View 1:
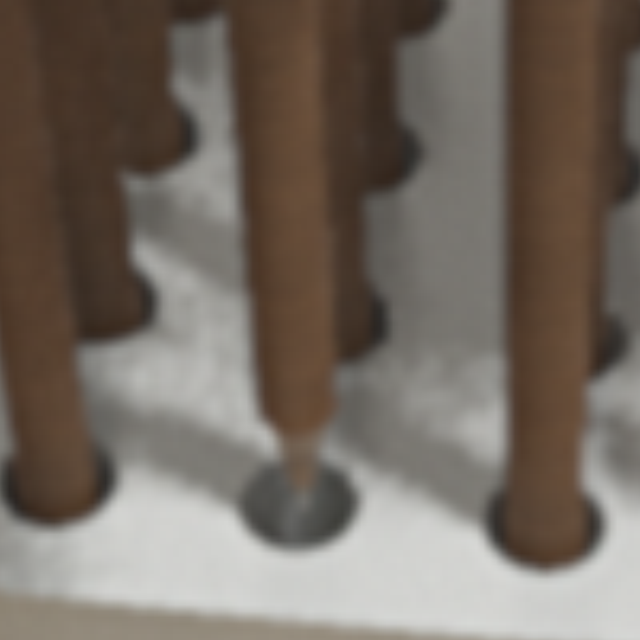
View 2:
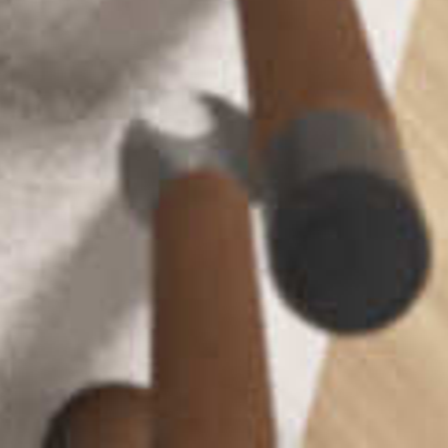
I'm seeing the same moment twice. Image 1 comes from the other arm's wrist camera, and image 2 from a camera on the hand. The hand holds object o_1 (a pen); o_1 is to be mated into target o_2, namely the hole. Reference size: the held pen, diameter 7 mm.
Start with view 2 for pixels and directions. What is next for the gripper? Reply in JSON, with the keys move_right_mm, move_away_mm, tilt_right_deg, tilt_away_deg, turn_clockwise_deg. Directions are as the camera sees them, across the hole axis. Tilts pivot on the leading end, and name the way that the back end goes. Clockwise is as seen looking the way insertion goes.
{"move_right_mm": -0.6, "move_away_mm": 0.4, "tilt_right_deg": 0, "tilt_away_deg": 0, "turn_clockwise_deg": 0}
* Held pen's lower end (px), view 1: (303, 505)
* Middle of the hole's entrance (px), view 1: (298, 502)
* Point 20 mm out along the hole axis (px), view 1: (286, 350)
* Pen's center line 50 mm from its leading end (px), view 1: (274, 92)
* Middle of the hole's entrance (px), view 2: (191, 167)
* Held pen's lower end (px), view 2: (199, 162)
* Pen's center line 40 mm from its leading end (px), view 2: (209, 371)
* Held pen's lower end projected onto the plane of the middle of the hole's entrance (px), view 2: (199, 161)
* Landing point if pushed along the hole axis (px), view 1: (303, 506)
